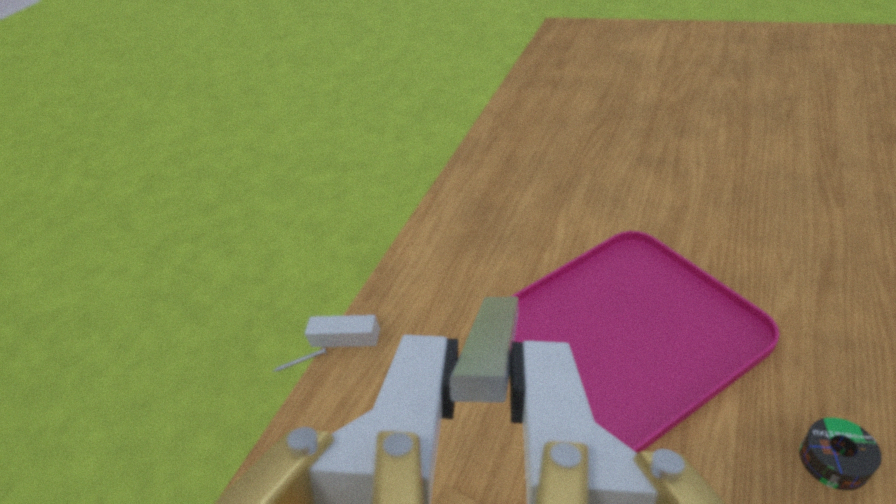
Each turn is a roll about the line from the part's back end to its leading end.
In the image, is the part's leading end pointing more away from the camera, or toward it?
away
